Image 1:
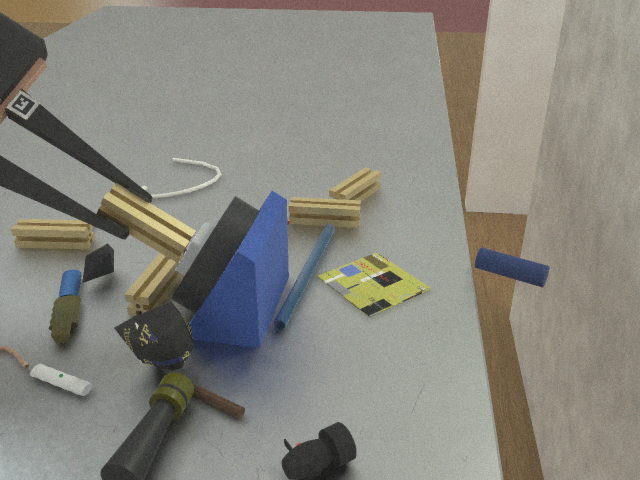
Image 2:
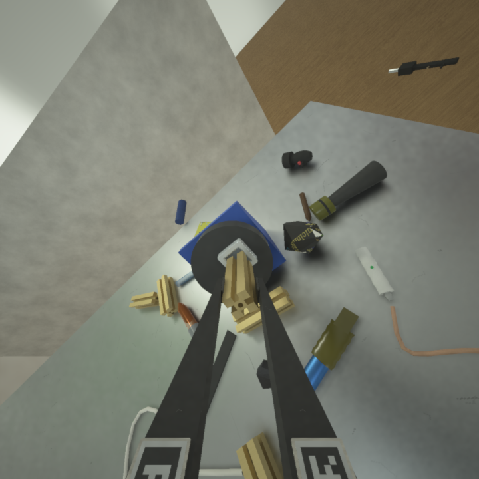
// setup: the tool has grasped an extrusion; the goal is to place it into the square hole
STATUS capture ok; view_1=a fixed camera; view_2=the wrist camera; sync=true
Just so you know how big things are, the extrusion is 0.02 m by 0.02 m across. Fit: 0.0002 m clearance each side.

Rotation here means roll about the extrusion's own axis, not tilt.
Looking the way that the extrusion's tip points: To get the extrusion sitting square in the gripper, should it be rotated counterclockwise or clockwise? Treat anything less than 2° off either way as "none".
Clockwise
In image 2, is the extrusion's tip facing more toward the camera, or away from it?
Away
